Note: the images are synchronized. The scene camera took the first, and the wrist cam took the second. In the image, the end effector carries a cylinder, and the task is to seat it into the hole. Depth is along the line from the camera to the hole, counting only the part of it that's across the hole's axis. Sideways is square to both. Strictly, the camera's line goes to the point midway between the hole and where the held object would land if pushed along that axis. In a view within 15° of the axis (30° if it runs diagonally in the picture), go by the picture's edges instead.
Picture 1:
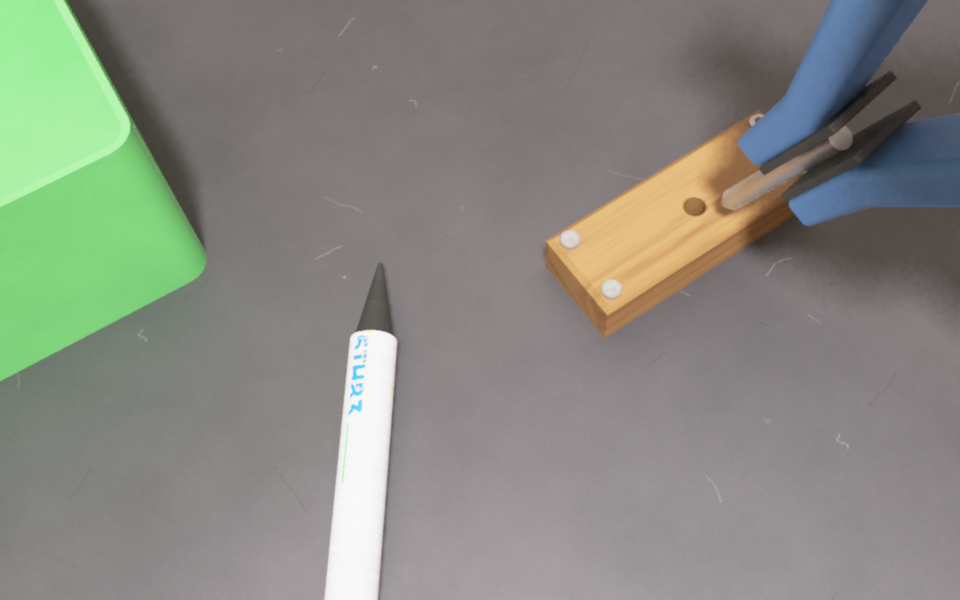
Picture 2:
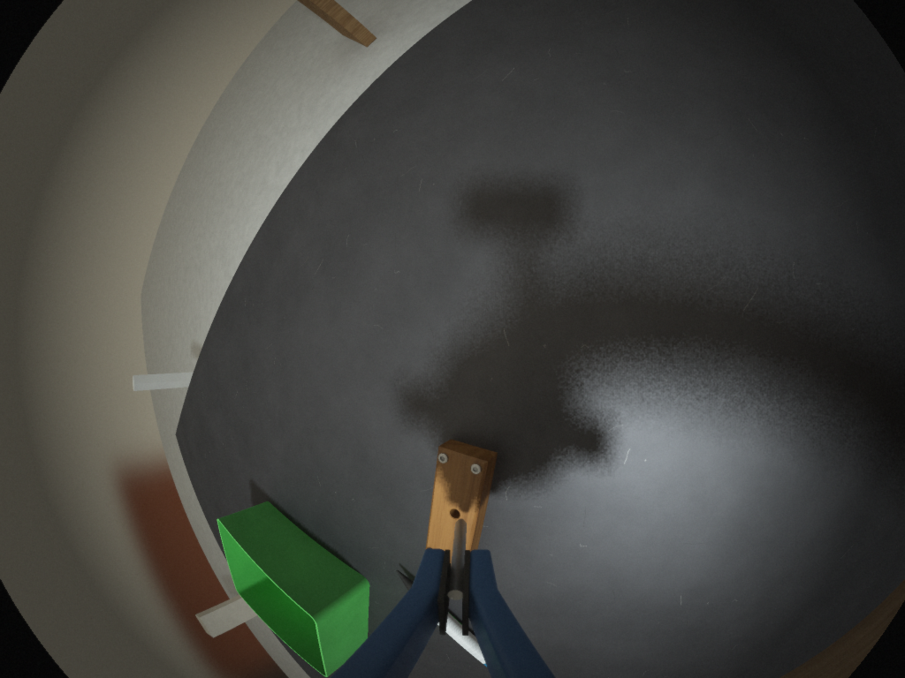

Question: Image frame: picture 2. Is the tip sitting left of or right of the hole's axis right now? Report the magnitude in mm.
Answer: right, 6 mm

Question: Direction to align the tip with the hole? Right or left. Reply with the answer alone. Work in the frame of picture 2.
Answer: left

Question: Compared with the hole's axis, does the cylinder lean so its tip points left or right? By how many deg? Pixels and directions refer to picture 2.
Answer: left, 19°

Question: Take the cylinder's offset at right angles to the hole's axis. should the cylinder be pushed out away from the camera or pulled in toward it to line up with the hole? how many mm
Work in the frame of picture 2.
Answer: pushed out away from the camera, 7 mm

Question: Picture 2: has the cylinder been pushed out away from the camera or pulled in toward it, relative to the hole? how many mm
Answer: pulled in toward the camera, 7 mm
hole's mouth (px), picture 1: (694, 205)
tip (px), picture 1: (726, 202)
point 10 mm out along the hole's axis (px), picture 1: (699, 188)
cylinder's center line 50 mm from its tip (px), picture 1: (810, 154)
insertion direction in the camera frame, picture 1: [0.05, 0.46, 0.89]
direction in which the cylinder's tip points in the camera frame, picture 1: [-0.21, 0.16, 0.96]
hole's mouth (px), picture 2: (454, 513)
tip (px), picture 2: (461, 521)
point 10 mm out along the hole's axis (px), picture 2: (447, 521)
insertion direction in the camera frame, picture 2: [0.44, 0.01, 0.90]
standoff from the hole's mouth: 10 mm
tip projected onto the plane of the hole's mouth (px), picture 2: (467, 513)
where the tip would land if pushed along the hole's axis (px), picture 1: (721, 218)
